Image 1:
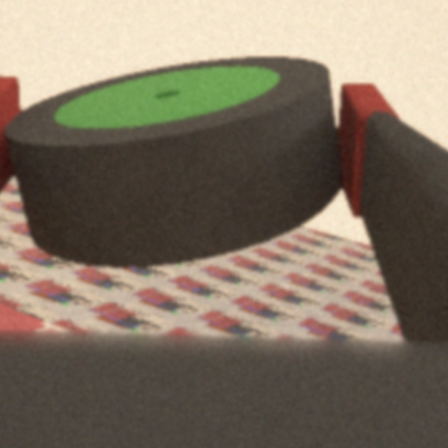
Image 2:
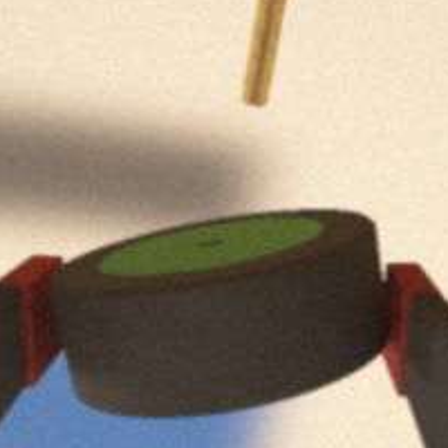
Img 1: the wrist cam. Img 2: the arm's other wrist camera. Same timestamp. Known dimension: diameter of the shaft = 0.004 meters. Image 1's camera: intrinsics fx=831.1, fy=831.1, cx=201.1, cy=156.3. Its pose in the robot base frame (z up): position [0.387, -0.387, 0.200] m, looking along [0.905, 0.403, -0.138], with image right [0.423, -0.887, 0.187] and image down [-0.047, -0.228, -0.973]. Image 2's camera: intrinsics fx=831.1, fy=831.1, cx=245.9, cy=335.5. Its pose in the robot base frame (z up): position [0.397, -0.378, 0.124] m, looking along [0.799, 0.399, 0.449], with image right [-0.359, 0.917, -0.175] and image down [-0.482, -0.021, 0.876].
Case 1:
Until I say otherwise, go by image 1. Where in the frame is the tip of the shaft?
(143,336)

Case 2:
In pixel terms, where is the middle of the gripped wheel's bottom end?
(186,201)

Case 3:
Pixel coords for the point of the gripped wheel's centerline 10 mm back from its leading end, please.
(176,145)

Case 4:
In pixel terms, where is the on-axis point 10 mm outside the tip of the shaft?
(154,280)

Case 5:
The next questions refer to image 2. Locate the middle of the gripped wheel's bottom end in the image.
(211,243)

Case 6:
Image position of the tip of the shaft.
(253,103)

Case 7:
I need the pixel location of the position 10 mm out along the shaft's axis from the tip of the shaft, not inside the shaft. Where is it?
(241,169)

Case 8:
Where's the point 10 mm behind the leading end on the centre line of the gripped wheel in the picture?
(221,302)

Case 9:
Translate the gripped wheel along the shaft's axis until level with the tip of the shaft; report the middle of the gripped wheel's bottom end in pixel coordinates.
(235,96)

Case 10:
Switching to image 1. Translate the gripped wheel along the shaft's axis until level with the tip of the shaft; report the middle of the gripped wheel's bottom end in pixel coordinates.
(161,333)

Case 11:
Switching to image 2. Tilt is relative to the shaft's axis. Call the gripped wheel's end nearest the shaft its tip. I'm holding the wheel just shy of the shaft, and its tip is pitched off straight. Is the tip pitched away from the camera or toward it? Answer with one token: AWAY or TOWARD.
AWAY

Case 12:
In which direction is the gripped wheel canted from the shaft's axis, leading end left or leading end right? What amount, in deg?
19.8° left

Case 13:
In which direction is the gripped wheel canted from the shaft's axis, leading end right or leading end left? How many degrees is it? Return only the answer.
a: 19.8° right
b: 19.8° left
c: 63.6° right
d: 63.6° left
b

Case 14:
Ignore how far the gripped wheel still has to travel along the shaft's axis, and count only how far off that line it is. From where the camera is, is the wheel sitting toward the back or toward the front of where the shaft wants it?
back
